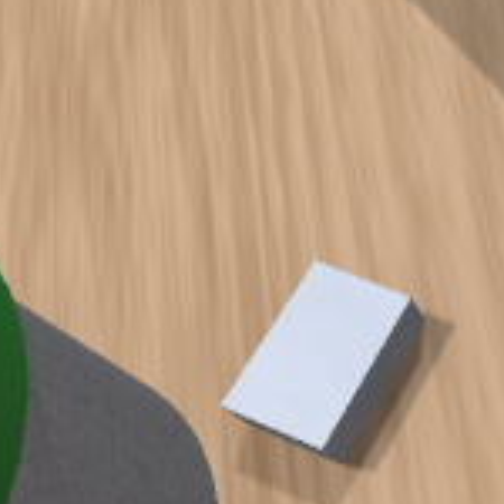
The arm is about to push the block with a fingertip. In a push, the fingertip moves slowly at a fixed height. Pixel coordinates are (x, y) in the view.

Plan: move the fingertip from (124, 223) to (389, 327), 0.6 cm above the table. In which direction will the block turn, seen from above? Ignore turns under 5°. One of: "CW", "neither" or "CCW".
CW
